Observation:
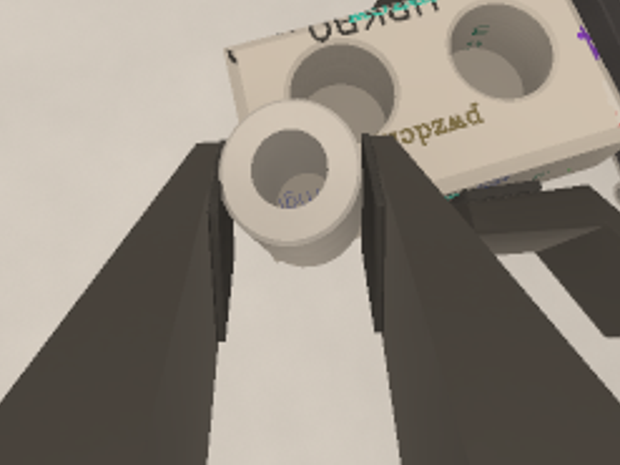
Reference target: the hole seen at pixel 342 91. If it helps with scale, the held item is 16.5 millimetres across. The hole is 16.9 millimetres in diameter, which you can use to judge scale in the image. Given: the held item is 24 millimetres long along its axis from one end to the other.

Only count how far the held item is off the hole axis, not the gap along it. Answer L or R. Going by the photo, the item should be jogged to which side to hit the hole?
R
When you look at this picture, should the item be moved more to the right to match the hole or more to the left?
right
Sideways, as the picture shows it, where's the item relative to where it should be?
Too far left
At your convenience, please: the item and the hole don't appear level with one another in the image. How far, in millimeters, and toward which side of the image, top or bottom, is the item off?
Toward the bottom, 17.5 mm
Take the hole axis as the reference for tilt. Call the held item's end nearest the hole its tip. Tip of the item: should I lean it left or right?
Left.
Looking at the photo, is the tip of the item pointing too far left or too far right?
It's pointing too far right.
